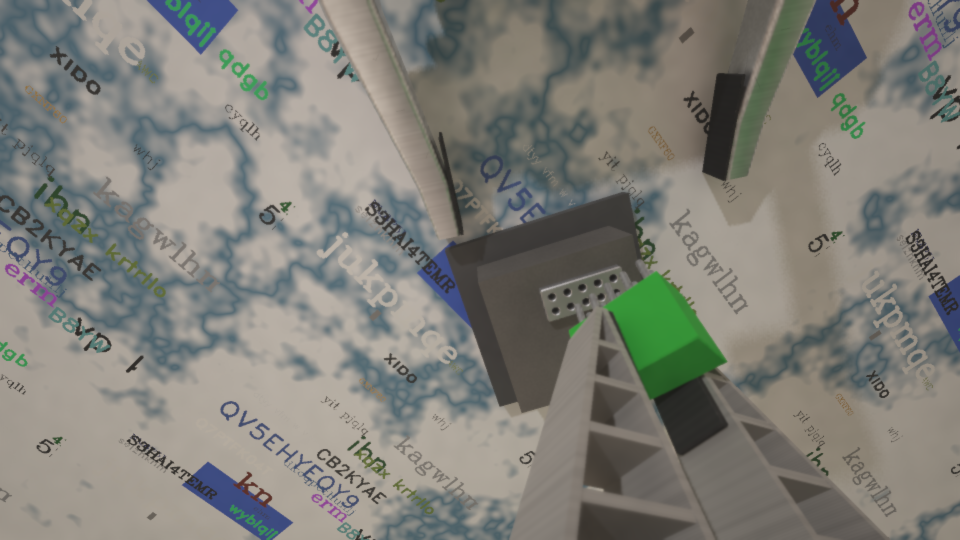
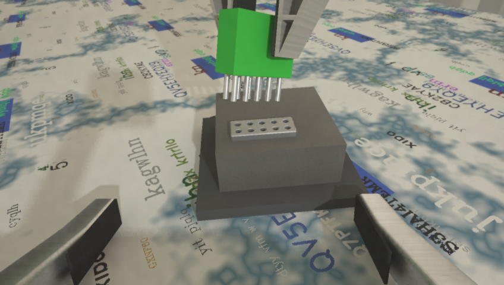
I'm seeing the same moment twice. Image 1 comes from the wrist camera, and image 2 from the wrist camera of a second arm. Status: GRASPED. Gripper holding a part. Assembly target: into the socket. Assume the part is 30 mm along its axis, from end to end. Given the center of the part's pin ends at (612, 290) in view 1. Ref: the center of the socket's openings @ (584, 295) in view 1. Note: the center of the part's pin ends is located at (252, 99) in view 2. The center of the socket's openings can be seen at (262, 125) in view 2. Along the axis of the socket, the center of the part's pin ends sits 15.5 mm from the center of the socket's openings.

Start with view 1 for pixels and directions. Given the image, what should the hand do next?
Tilt the part's rear end 3 degrees right and 21 degrees up in the image, pivoting on its leading end. Turn it 32 degrees clockwise, as seen from its rear end. Shift the part 2.4 mm left and 6.8 mm down in the image. Then guide it straight in.

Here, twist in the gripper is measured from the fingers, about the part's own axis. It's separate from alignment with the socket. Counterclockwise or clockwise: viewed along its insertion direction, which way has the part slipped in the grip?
It has slipped clockwise in the grip.
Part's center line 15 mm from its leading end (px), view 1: (630, 330)
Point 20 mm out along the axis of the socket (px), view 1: (608, 319)
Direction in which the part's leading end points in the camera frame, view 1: [0.02, -0.60, 0.80]
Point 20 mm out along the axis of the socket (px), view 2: (261, 81)
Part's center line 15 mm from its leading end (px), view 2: (256, 58)
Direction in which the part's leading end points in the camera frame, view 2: [-0.09, 0.96, 0.26]
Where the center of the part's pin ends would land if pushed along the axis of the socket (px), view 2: (253, 134)
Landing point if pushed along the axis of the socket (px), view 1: (593, 274)

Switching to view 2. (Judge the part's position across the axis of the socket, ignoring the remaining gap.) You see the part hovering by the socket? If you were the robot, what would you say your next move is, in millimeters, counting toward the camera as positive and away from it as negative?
-6.2 mm

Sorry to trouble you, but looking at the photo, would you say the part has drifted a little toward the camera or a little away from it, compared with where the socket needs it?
toward
